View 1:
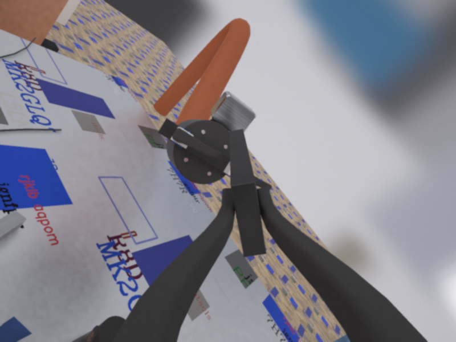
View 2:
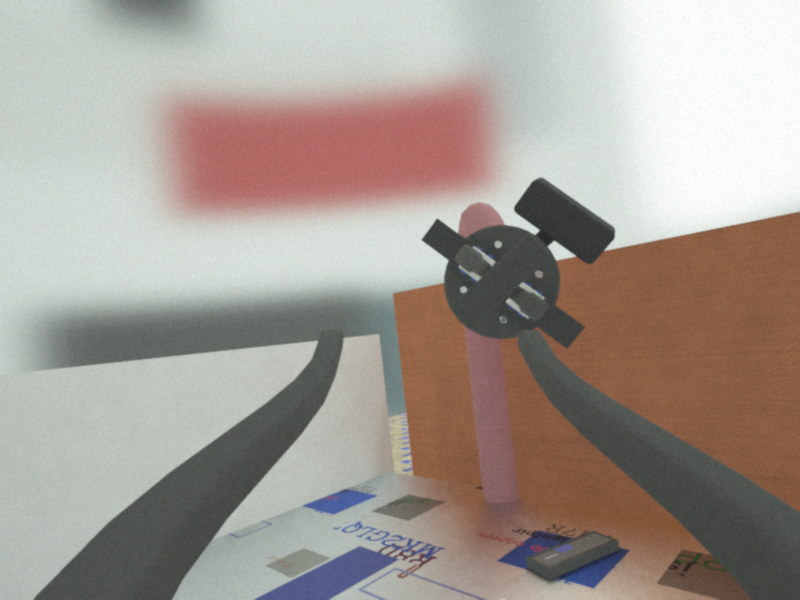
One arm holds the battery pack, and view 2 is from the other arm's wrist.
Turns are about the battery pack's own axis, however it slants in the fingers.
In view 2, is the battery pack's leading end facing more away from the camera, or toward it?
toward
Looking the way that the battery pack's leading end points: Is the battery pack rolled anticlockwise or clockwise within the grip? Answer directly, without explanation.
anticlockwise
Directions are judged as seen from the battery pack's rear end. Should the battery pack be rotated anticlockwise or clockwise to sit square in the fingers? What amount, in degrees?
clockwise, 10 degrees
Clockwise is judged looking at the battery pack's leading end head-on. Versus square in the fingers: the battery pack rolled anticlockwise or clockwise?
clockwise
